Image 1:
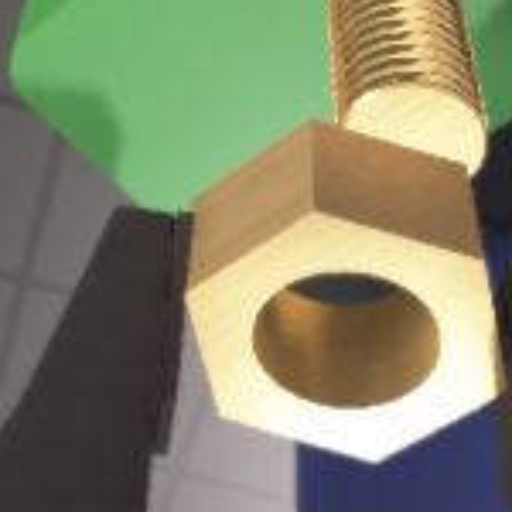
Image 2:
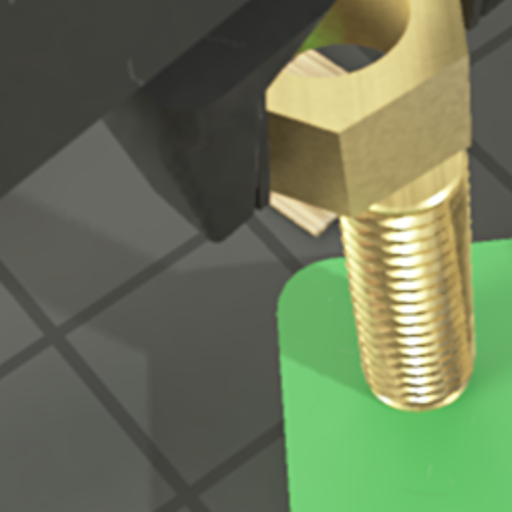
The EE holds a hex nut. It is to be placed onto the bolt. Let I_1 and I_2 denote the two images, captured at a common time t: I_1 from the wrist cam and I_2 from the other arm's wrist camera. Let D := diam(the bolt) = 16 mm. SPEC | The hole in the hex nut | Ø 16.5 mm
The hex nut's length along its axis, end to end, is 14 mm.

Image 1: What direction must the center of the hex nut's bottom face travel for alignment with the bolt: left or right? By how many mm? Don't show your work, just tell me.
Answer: 7.9 mm right

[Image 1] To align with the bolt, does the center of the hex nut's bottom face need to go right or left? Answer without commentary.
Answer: right
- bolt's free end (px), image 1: [412, 144]
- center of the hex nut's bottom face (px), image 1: [340, 240]
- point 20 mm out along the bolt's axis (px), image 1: [429, 274]
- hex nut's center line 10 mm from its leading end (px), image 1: [344, 313]
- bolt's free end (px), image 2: [398, 155]
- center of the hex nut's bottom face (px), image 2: [339, 105]
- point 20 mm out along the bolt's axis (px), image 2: [386, 33]
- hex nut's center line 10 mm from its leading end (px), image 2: [329, 37]
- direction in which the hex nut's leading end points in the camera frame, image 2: [0.05, 0.45, 0.89]
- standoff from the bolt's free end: 16.3 mm
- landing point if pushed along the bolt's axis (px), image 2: [353, 200]
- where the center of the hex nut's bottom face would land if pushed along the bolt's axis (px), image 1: [335, 138]

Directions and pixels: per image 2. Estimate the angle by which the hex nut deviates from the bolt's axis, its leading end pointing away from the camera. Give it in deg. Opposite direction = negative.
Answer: 0.0
